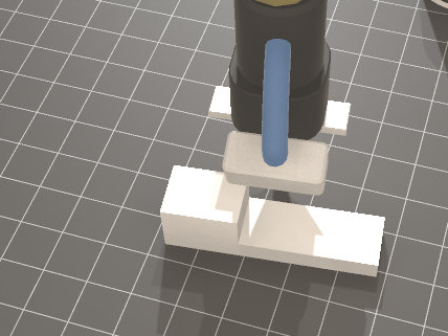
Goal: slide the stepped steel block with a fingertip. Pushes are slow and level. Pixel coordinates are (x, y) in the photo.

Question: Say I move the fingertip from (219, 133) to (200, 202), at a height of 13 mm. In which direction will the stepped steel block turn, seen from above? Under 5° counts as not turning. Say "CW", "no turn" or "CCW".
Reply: CCW

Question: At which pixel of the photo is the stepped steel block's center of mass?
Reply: (248, 220)
